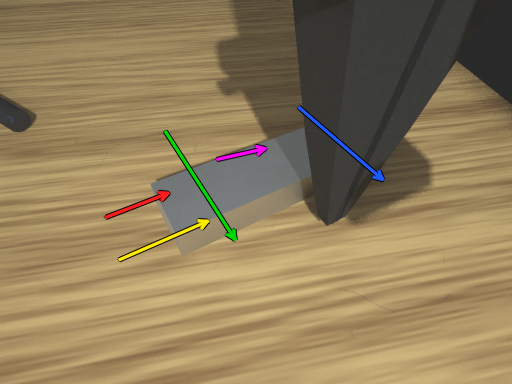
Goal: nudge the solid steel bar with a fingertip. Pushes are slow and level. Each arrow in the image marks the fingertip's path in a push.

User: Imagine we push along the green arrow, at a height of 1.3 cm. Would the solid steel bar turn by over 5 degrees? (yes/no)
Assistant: yes
